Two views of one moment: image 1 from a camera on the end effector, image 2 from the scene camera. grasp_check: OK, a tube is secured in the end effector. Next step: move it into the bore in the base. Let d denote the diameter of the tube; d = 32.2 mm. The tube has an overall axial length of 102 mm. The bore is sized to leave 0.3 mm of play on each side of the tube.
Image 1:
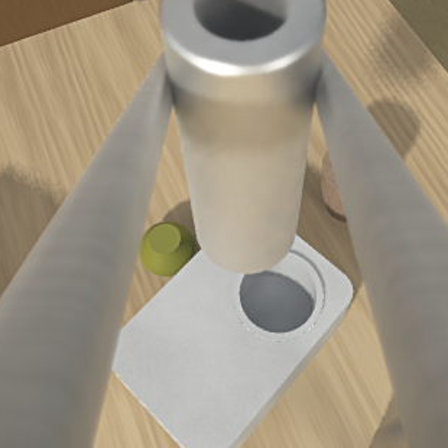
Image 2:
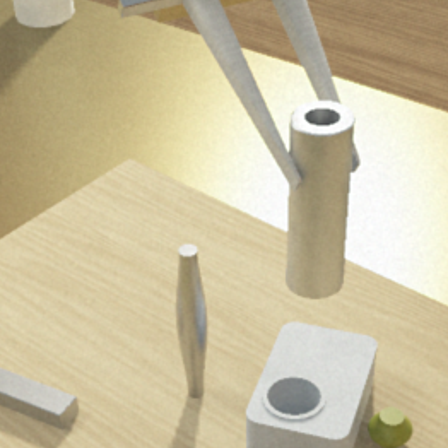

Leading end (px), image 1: (245, 224)
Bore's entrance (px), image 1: (277, 293)
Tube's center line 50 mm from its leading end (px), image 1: (244, 144)
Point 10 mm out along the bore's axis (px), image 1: (278, 285)
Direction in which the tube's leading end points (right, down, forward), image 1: [0.02, 0.57, 0.82]
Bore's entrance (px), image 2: (293, 395)
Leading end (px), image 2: (314, 280)
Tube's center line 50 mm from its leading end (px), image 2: (318, 205)
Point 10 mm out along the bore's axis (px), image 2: (294, 384)
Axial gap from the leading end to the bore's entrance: 81 mm
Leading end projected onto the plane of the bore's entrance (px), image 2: (309, 384)
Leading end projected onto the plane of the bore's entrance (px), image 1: (247, 303)
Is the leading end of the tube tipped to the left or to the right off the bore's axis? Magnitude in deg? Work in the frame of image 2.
0°
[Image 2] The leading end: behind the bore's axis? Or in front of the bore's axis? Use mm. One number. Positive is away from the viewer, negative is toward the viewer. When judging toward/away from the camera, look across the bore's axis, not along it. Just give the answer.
10
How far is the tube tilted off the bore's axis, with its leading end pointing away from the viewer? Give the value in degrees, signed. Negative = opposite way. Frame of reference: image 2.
0
